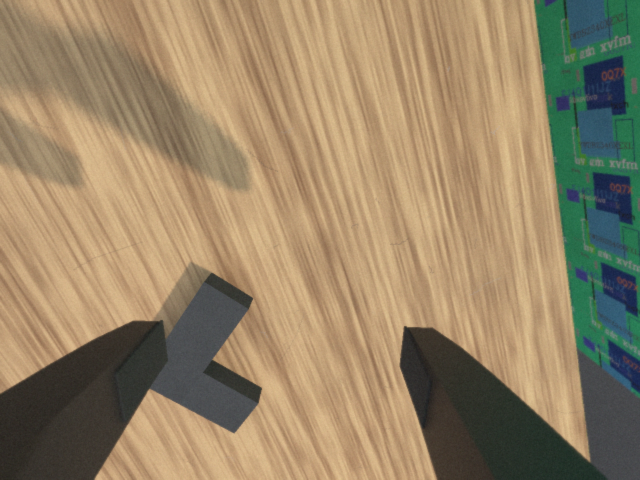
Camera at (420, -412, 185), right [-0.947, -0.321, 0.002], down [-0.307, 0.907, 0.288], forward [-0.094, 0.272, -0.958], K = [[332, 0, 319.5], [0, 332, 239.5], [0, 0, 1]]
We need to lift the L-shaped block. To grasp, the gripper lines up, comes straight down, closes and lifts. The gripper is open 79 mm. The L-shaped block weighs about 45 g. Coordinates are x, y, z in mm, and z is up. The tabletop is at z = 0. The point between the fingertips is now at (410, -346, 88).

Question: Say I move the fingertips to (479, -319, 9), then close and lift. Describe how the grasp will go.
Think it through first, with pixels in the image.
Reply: Open fingertips: (97, 265) and (237, 269)
Their height above the table: 9 mm
Way in: clear.
The fingers overlap it by 5 mm from their tips.
They only catch its edge, so the first finger pushes it aside.
Answer: A finger catches its edge, and pushes it aside.
